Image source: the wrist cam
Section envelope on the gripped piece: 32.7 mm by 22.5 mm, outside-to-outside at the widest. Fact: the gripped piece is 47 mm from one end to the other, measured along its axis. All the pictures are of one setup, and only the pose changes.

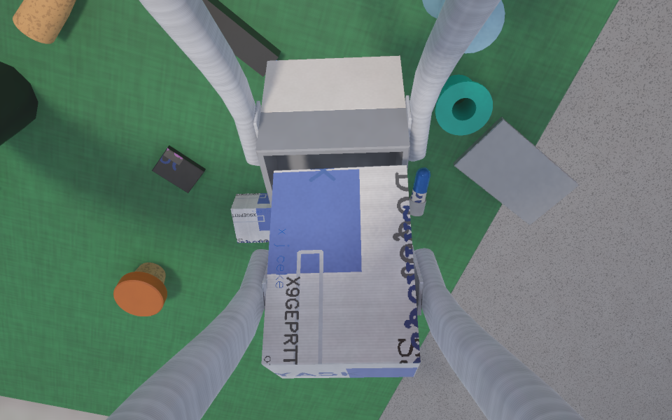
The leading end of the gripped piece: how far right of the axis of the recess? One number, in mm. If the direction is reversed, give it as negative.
2.0
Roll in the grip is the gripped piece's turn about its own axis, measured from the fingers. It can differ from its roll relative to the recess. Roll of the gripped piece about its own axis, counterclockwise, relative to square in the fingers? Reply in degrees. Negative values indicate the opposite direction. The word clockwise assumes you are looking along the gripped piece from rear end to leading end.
4
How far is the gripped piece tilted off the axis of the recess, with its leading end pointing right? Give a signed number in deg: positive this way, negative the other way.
0
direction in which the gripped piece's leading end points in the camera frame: [0.00, -0.90, 0.43]

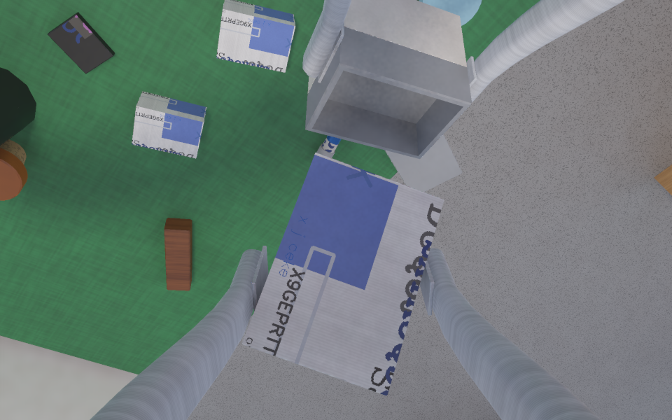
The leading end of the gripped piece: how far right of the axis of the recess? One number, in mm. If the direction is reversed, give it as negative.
-4.0
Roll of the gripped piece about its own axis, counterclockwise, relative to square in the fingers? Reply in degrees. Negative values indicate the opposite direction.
-8
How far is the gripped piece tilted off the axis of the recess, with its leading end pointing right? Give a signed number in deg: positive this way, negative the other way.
18
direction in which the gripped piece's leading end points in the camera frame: [0.32, -0.90, 0.28]

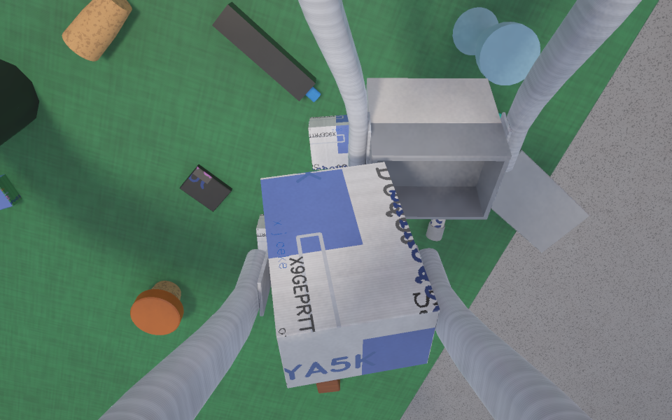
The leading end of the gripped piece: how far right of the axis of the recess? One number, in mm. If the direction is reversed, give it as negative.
-31.3
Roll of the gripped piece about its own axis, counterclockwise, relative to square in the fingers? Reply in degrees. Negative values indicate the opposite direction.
0
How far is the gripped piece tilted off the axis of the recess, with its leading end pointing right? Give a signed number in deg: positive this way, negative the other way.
-11
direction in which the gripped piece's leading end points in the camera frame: [-0.17, -0.70, 0.69]

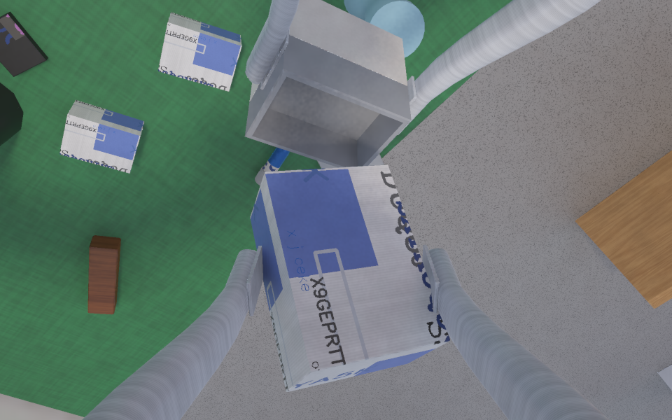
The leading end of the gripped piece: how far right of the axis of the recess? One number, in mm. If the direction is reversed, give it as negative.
-2.1
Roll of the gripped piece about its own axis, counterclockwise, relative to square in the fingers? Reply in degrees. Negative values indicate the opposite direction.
-19
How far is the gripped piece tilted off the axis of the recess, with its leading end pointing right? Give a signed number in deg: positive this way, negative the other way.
-15
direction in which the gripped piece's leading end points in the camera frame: [-0.25, -0.87, 0.42]

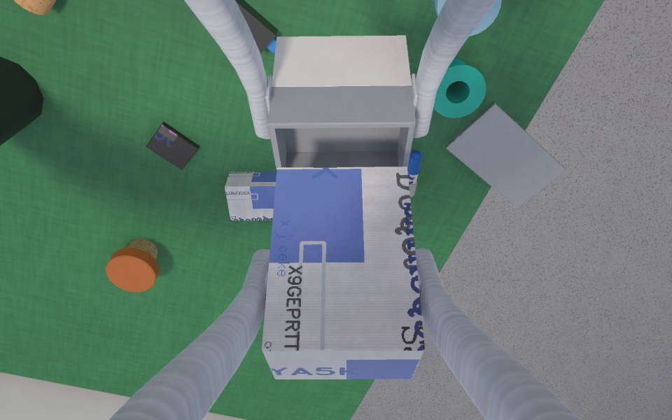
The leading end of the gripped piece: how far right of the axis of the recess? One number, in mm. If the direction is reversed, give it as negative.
0.0
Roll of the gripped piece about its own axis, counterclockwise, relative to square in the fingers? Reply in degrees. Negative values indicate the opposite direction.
0
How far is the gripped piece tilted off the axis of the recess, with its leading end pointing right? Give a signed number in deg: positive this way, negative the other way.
0
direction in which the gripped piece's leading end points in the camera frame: [0.00, -0.84, 0.55]

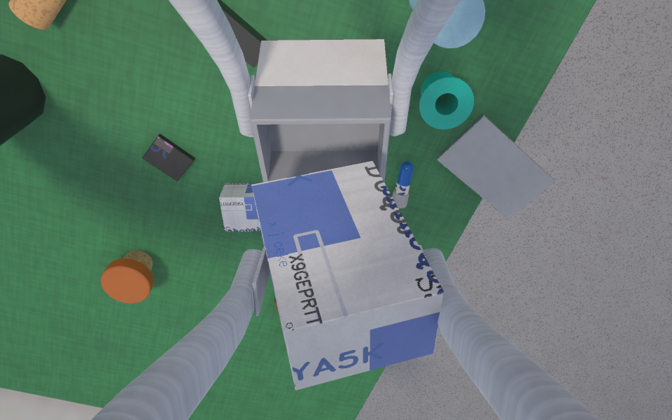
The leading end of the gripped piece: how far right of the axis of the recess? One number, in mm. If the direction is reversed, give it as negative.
-1.4
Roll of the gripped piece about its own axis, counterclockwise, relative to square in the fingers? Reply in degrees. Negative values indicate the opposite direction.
2
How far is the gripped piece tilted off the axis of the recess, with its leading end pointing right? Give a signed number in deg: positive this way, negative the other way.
-14
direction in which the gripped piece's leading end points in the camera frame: [-0.26, -0.64, 0.72]

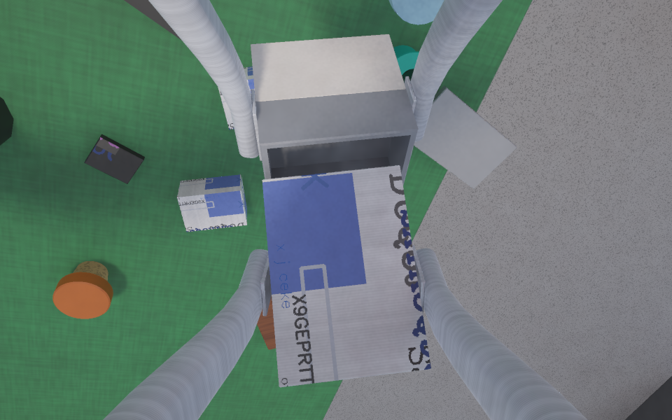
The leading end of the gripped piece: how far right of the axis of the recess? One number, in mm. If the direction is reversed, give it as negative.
-2.4
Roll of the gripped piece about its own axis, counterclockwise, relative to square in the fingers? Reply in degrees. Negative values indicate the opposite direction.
-1
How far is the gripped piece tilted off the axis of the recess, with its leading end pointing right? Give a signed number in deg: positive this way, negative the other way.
3
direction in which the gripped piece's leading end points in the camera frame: [-0.11, -0.96, 0.24]

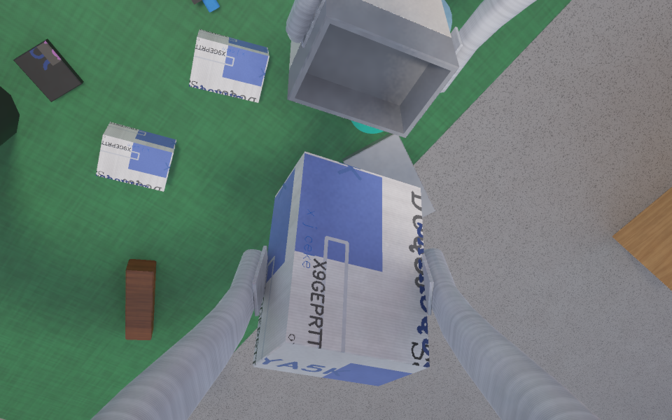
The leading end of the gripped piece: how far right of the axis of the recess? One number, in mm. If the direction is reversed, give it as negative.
-8.5
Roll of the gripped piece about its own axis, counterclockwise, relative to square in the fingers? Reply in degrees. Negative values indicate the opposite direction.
-25
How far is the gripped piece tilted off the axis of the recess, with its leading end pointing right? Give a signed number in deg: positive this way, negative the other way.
4
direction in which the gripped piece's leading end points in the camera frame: [0.05, -0.85, 0.52]
